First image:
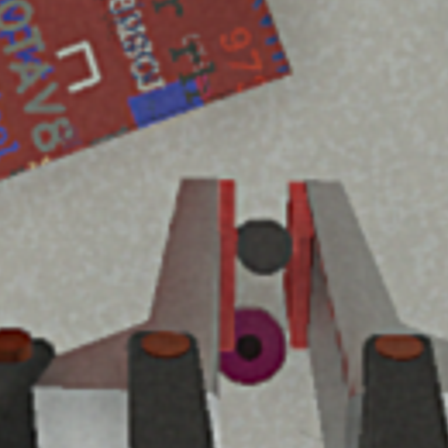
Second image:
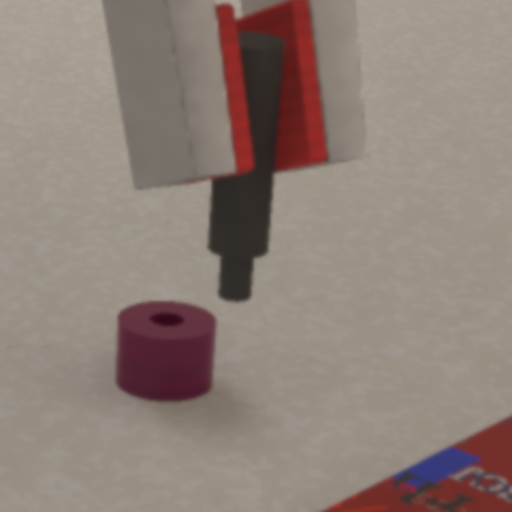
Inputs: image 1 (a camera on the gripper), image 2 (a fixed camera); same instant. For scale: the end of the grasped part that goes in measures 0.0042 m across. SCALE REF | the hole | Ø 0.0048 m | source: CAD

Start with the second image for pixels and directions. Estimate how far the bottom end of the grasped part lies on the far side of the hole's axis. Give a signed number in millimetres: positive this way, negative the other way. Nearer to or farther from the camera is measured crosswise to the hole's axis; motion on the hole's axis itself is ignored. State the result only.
-16.2
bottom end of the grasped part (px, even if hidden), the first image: (254, 241)
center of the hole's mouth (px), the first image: (249, 347)
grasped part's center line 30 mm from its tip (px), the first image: (263, 246)
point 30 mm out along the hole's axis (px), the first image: (256, 372)
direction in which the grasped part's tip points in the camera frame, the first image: [-0.11, 0.03, 0.99]
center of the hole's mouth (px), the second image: (167, 319)
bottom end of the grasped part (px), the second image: (234, 296)
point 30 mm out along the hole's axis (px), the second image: (179, 100)
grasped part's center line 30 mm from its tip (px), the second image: (251, 57)
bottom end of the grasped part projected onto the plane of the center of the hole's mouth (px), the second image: (229, 372)
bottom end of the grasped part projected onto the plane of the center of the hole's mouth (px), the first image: (252, 240)
